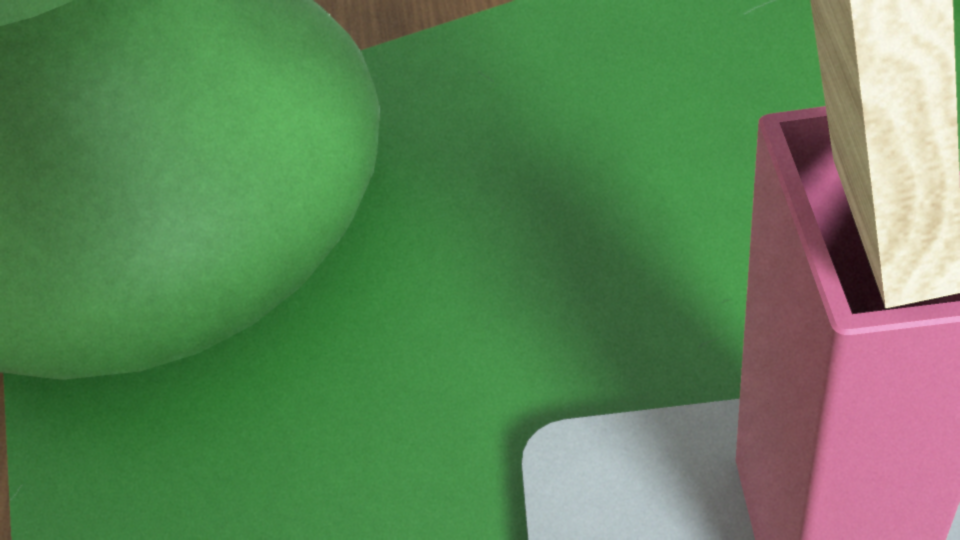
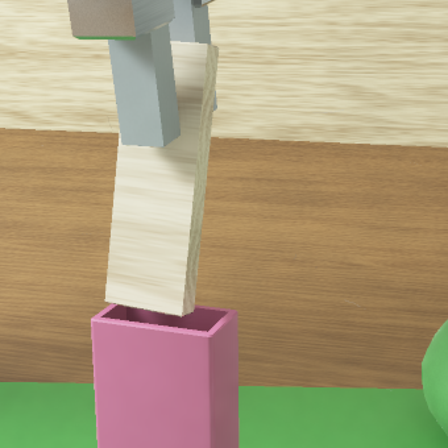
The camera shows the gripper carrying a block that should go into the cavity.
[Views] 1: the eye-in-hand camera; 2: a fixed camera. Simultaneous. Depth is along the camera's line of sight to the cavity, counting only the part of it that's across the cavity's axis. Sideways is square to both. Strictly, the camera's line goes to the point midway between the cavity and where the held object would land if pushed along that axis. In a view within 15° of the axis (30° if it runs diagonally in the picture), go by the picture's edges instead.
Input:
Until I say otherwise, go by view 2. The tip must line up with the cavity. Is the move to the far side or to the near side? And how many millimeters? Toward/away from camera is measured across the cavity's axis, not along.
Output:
2.2 mm to the near side

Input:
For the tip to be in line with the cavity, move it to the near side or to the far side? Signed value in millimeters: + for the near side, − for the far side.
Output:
2.2

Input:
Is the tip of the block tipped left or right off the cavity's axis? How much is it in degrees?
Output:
7 degrees left

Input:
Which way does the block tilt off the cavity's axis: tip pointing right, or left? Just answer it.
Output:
left

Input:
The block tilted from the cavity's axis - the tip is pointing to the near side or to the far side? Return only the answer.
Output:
near side

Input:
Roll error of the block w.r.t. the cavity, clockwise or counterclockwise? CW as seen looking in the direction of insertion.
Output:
clockwise

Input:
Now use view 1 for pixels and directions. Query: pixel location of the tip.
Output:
(893, 223)

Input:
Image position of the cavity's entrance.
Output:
(881, 200)

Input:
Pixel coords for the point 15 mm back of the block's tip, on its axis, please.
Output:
(882, 110)

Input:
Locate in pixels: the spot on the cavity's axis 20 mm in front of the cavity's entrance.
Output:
(910, 44)

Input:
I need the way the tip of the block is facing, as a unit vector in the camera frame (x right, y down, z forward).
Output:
[0.33, 0.67, 0.67]

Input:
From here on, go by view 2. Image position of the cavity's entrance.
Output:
(164, 314)

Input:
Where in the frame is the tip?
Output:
(149, 307)

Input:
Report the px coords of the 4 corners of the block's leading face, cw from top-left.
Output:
(104, 302), (118, 299), (193, 313), (181, 317)

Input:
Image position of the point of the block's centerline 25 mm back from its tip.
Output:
(157, 212)

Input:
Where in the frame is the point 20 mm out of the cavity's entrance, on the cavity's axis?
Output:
(162, 240)

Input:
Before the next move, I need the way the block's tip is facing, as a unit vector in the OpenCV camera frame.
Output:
[-0.10, 0.99, 0.11]

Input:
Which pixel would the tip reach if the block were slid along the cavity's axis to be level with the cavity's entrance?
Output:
(149, 311)

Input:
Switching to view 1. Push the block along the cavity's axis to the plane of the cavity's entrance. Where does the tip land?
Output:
(892, 231)
